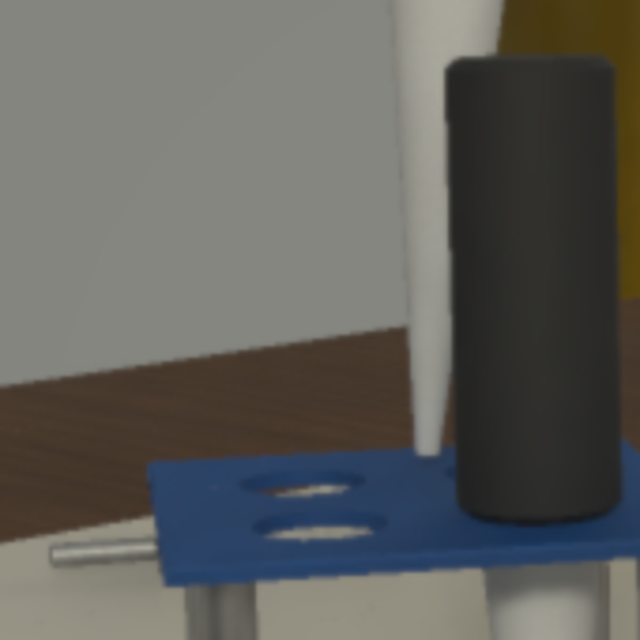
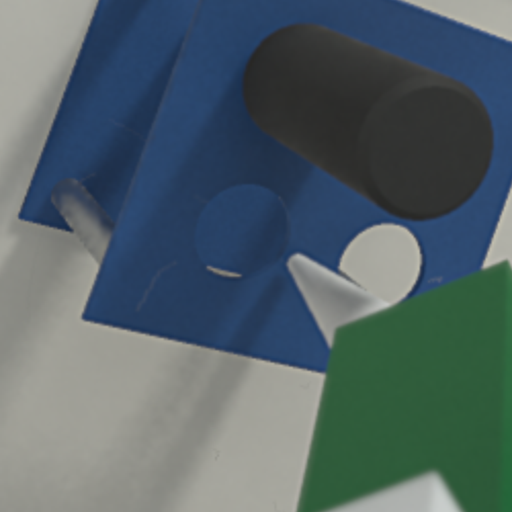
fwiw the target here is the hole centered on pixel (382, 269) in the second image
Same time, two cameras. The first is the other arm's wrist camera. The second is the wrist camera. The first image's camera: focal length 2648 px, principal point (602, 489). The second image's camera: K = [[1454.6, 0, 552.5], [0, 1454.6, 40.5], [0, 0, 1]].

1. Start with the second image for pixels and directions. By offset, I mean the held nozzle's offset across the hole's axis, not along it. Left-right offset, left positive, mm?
12.4 mm
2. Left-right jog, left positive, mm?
-12.4 mm
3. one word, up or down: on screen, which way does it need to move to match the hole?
down
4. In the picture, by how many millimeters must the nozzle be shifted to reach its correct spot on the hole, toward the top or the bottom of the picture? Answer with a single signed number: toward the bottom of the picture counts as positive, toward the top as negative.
+3.3 mm
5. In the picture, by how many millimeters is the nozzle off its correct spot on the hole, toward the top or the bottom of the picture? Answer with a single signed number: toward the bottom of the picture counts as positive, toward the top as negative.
-3.3 mm
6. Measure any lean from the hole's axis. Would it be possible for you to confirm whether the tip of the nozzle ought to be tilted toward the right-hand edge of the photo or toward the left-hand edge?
It ought to be tilted toward the left-hand edge.
